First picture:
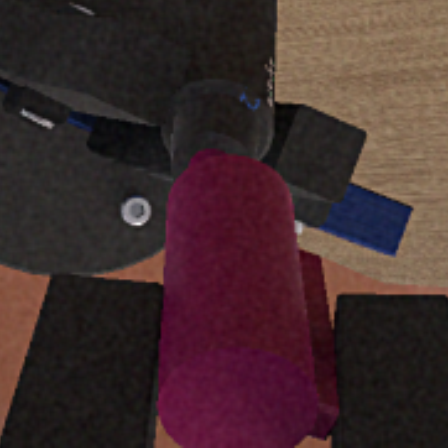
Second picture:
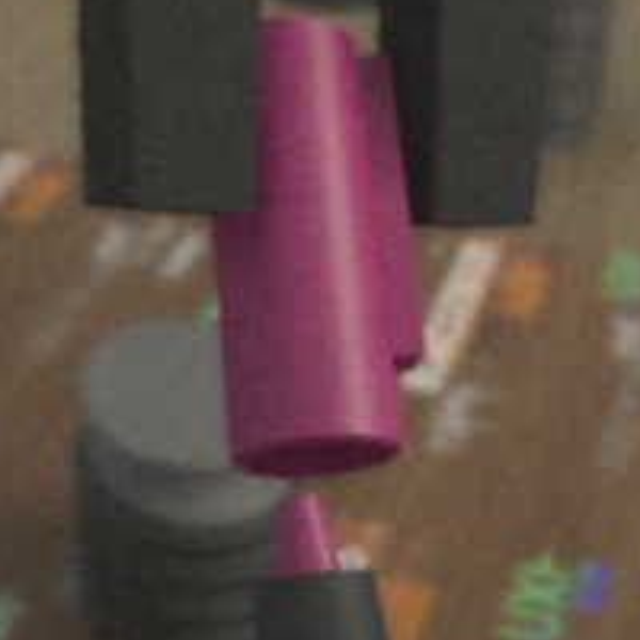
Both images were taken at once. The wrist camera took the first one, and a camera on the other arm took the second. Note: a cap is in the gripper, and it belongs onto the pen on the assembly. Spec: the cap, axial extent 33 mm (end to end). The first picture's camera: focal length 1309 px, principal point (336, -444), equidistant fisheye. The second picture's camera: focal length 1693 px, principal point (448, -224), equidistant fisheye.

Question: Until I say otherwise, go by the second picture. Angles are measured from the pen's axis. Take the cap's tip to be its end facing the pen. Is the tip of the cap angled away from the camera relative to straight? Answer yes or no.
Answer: no
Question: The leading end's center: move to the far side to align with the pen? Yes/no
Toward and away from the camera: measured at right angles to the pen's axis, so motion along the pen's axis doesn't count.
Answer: no
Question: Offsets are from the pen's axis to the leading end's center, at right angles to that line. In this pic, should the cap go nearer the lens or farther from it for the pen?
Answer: Nearer
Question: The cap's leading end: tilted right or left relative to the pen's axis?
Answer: left
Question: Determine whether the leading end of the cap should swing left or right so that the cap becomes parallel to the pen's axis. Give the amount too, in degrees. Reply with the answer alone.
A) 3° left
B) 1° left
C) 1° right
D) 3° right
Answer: D
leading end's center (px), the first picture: (229, 206)
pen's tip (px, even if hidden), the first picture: (208, 195)
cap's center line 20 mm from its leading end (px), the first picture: (234, 317)
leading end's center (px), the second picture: (317, 460)
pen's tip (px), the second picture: (298, 499)
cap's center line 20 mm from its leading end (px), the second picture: (291, 205)
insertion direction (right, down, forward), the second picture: [0.17, 0.82, -0.54]
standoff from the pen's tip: 3 mm
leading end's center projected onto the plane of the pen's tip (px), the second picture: (323, 499)
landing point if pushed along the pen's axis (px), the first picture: (231, 192)
